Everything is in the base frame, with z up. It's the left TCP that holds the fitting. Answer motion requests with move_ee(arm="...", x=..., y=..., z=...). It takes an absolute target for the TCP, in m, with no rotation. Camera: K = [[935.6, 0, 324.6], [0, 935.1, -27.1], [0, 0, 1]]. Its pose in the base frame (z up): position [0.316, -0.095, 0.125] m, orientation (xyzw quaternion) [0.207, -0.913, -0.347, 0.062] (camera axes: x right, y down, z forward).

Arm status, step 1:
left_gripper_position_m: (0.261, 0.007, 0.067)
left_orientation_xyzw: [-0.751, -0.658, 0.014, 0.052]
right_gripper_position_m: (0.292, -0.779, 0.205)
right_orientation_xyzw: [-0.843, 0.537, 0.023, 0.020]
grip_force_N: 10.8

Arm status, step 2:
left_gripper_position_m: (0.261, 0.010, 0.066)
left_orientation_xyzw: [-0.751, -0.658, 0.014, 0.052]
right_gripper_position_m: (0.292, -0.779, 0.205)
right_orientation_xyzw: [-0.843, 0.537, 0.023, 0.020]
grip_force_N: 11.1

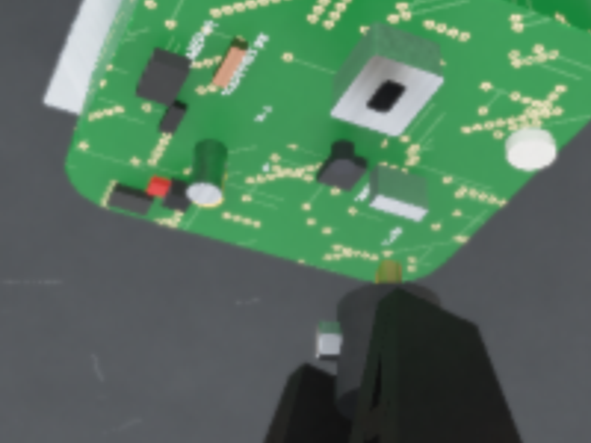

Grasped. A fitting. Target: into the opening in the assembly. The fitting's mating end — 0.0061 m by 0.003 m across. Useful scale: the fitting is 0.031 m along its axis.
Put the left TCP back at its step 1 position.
move_ee(arm="left", x=0.261, y=0.007, z=0.067)

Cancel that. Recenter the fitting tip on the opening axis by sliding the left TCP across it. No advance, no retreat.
move_ee(arm="left", x=0.269, y=-0.005, z=0.066)

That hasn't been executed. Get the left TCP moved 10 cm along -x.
move_ee(arm="left", x=0.161, y=0.010, z=0.066)
